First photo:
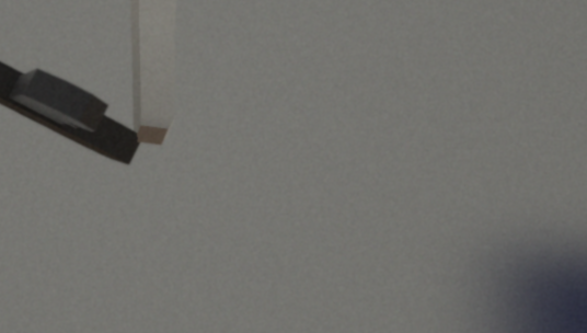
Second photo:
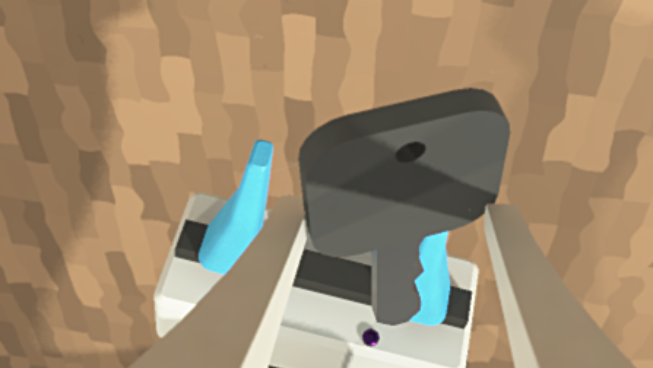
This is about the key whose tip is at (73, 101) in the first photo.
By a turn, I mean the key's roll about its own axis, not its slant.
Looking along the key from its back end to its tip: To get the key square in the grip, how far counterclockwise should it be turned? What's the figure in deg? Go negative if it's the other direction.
-19

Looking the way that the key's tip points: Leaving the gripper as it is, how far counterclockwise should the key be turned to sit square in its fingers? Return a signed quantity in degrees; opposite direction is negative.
-19

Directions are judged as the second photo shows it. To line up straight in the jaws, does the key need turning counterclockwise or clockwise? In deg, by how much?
19 degrees clockwise
